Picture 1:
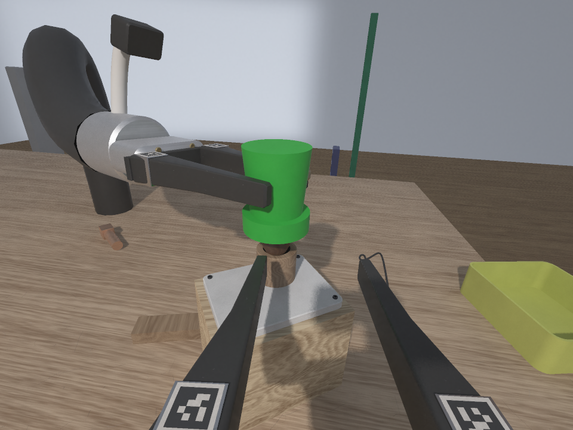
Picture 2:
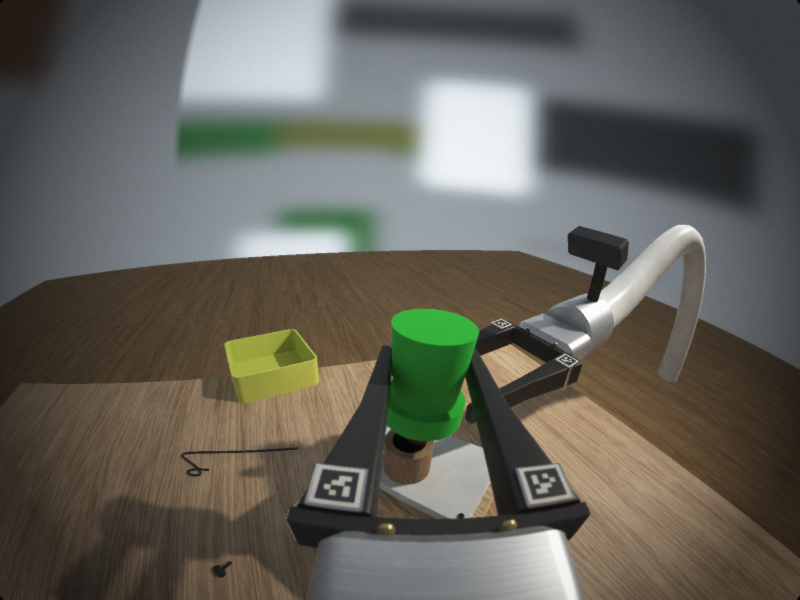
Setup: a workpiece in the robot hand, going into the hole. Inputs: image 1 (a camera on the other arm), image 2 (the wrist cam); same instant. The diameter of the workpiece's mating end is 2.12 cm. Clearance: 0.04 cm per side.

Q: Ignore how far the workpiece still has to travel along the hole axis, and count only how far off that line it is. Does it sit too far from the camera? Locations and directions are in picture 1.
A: No.
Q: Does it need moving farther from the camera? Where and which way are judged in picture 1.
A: Yes.
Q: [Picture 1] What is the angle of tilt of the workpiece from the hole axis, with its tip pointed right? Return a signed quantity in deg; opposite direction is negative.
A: 1
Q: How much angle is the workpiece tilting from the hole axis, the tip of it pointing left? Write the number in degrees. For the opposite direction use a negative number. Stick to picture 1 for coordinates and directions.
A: -1
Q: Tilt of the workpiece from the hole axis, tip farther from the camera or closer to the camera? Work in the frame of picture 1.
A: farther
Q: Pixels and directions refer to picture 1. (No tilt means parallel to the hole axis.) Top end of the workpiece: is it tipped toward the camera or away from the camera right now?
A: toward
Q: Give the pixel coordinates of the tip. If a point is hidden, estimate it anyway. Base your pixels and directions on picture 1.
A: [275, 249]
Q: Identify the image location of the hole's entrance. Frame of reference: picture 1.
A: [276, 247]
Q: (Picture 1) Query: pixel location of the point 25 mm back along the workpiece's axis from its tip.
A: [276, 220]
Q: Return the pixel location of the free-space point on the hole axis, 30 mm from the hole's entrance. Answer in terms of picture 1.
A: [277, 213]
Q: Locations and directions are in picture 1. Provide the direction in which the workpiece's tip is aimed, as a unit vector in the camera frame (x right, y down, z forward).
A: [-0.02, 0.90, 0.43]
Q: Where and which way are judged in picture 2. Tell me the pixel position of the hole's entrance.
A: [409, 440]
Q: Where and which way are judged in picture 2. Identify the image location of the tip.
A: [418, 436]
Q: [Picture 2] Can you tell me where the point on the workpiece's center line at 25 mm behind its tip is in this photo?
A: [422, 407]
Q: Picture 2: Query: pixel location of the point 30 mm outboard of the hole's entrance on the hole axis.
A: [413, 405]
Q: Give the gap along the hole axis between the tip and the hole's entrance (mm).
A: 2.0
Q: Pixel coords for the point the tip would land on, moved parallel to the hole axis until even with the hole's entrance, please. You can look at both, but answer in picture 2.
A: [417, 438]
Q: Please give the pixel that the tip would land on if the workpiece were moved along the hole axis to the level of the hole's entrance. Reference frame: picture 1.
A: [275, 251]
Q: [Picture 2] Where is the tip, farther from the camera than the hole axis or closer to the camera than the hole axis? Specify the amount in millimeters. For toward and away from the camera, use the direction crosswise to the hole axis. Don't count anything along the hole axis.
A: 3.3 mm farther
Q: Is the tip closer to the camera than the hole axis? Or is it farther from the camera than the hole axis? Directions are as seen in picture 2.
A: farther
